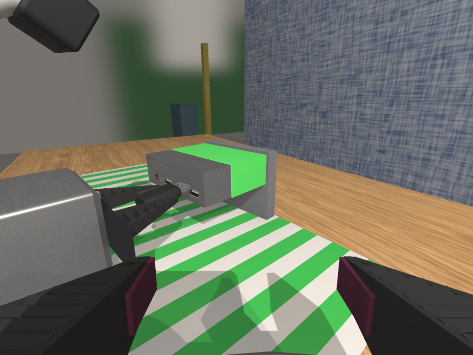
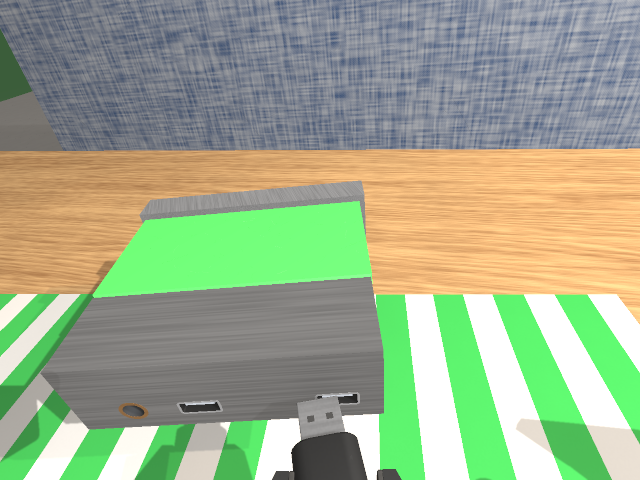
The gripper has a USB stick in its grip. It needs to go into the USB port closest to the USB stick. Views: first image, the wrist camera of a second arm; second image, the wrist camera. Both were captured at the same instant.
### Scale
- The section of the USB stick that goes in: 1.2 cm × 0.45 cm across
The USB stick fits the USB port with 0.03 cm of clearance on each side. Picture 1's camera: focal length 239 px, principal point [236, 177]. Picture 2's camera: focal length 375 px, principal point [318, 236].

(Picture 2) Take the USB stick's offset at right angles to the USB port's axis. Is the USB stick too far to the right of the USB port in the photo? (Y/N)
N

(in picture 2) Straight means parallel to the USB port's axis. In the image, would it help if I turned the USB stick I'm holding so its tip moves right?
Yes

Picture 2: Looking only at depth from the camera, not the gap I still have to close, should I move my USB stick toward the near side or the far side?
Toward the far side.

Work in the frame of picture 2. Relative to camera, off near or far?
Near

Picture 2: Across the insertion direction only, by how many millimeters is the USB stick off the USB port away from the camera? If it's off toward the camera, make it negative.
-6.5 mm
